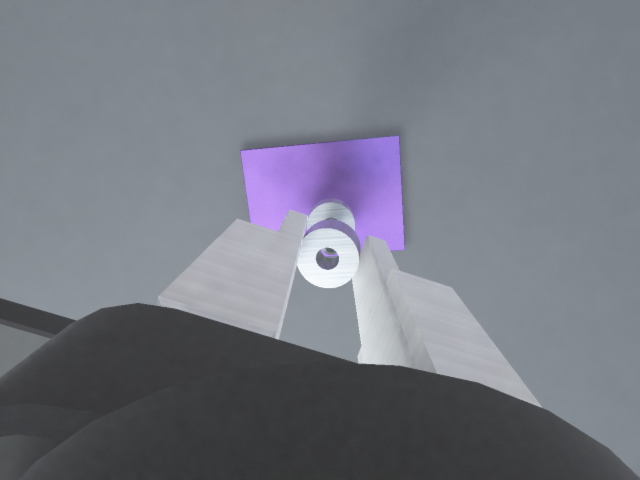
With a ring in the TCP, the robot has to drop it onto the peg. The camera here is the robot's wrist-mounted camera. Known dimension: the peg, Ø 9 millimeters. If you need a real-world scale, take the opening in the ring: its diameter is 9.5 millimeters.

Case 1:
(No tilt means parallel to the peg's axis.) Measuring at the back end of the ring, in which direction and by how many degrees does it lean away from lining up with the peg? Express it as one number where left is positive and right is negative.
+6°
